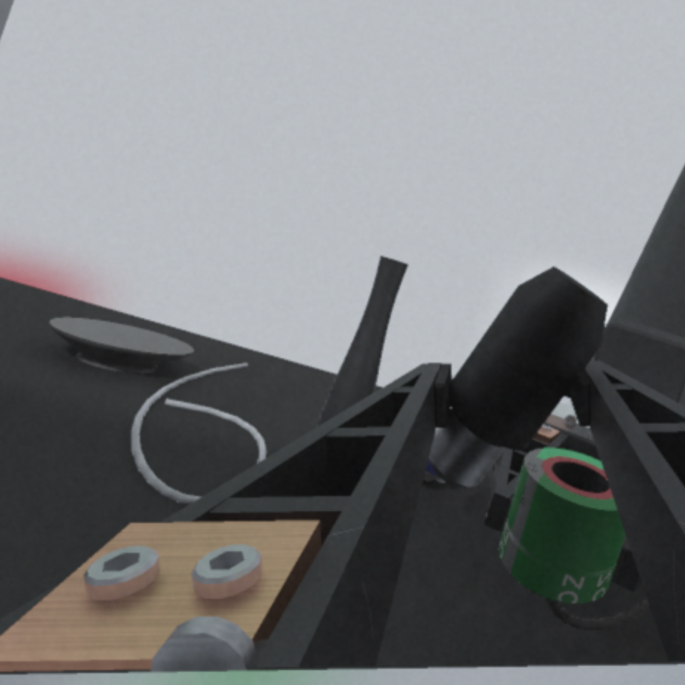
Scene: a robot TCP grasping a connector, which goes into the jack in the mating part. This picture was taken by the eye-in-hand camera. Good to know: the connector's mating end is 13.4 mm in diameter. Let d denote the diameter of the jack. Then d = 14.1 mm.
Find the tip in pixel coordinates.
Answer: [447, 470]

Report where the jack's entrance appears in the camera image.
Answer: [580, 476]

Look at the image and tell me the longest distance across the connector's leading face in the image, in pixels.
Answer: 46 px

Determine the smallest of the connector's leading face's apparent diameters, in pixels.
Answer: 20 px

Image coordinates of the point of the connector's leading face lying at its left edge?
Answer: [429, 456]

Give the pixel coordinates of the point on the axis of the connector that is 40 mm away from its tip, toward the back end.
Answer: [562, 311]

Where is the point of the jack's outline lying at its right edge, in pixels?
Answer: [609, 486]

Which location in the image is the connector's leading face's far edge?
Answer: [452, 462]

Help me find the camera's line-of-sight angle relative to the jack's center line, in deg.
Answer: 66.5 degrees

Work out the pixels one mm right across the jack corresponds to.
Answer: 4.3

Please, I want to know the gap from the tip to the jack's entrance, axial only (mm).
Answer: 2 mm

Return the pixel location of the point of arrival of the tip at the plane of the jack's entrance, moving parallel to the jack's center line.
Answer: [445, 478]

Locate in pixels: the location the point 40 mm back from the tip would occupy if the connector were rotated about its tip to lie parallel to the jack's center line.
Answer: [498, 282]

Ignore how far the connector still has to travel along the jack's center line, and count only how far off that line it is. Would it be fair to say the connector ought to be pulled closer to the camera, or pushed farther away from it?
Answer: pushed

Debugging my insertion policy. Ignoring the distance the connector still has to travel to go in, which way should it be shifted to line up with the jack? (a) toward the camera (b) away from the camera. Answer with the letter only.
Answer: b
